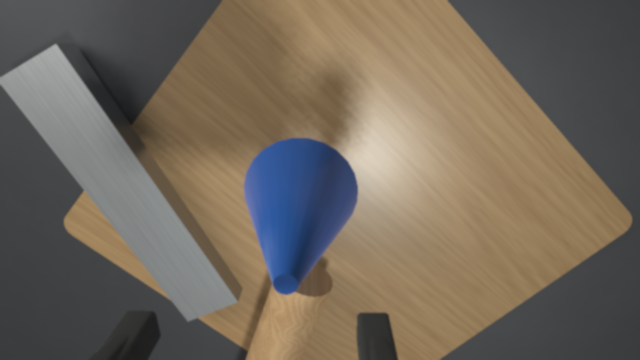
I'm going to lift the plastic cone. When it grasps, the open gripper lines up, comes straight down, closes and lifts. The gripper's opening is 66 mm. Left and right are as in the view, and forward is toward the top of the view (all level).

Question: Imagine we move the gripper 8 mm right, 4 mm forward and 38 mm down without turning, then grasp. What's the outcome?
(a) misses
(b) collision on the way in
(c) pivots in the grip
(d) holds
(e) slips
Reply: d

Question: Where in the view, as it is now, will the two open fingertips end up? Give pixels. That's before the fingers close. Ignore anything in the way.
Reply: [214, 250] and [368, 251]

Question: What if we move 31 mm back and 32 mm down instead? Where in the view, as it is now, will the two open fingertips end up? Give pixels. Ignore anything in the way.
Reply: [202, 323] and [349, 325]
